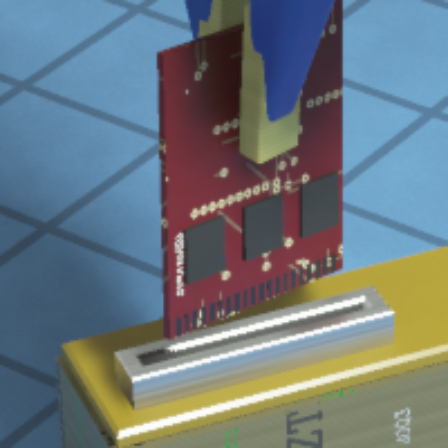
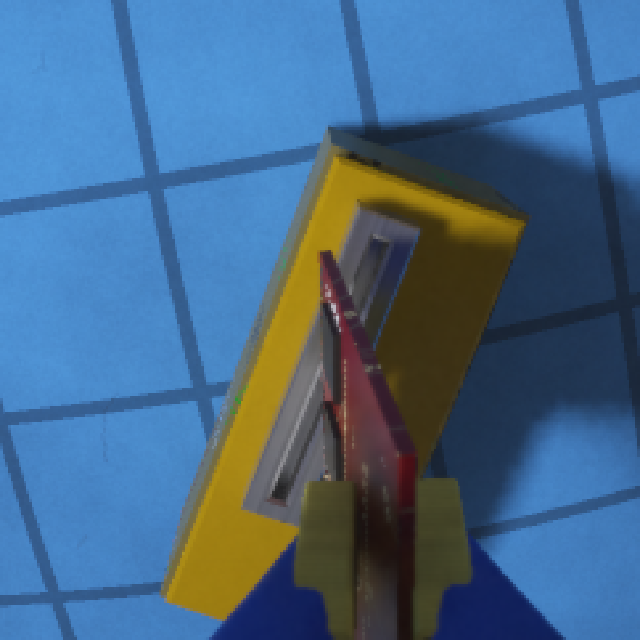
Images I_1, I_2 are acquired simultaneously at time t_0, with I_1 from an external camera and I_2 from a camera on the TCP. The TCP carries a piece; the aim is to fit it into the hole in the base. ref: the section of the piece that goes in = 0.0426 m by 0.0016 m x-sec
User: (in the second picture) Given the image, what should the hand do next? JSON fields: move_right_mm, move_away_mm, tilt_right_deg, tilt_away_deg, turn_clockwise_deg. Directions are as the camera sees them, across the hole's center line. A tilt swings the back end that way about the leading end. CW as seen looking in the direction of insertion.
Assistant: {"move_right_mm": 0.2, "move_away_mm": -0.1, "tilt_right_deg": -6, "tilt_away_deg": -8, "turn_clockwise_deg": 22}
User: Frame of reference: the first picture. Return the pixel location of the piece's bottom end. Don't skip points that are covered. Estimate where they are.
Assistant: (255, 303)
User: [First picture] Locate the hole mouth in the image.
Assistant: (255, 331)
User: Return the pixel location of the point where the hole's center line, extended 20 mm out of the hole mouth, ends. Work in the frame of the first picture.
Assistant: (251, 238)
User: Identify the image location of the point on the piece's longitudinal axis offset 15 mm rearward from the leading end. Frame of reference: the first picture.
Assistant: (254, 226)
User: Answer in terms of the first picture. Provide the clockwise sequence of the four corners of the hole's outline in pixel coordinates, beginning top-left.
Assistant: (139, 356), (363, 298), (368, 305), (144, 364)
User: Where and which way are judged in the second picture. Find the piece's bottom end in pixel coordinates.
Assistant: (327, 392)
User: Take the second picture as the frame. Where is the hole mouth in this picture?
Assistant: (328, 377)
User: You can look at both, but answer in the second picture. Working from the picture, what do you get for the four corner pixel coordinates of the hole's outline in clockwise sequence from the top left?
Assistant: (373, 238), (389, 244), (285, 503), (270, 498)
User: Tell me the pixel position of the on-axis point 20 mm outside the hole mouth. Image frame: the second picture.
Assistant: (331, 427)
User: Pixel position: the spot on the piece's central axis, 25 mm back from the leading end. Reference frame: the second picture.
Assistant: (356, 485)
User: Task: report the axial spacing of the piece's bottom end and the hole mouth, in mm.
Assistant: 6
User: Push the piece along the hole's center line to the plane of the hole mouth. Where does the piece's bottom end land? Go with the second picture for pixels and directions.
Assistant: (326, 377)
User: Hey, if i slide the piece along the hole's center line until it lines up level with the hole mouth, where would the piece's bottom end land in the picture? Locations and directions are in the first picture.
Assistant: (256, 331)
